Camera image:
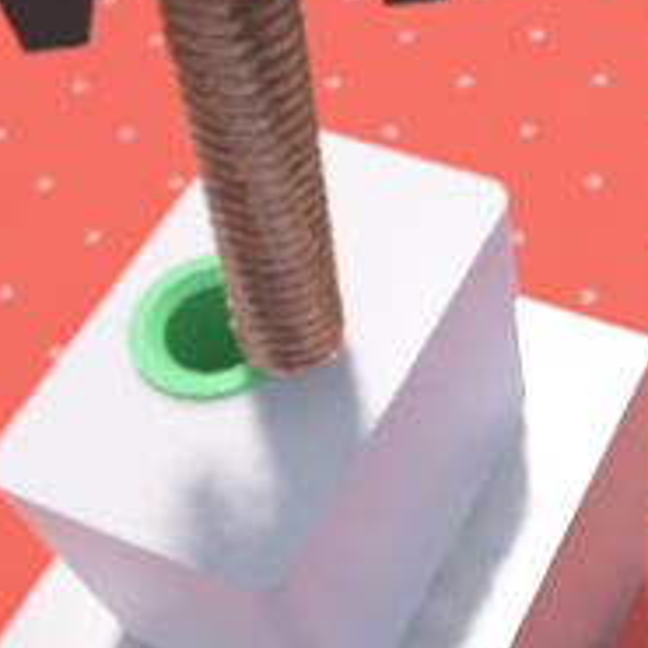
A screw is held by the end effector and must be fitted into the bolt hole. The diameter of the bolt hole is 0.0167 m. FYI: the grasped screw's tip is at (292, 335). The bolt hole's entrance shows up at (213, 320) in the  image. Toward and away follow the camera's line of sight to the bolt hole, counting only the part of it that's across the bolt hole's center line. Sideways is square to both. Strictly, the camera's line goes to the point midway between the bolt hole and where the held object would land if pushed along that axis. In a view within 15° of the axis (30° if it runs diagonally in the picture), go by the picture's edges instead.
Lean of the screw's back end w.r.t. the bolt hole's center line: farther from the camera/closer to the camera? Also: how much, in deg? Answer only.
2 degrees farther
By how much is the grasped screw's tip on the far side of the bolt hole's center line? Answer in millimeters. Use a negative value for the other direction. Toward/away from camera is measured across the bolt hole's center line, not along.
-9.2
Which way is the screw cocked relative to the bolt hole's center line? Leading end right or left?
left
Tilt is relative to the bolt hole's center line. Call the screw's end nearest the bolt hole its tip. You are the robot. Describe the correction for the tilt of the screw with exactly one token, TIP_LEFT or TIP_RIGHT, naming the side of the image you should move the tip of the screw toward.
TIP_RIGHT
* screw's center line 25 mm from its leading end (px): (268, 206)
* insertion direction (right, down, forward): [0.09, 0.51, 0.86]
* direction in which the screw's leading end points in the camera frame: [-0.01, 0.58, 0.81]
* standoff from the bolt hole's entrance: 1.1 mm
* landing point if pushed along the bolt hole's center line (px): (294, 340)
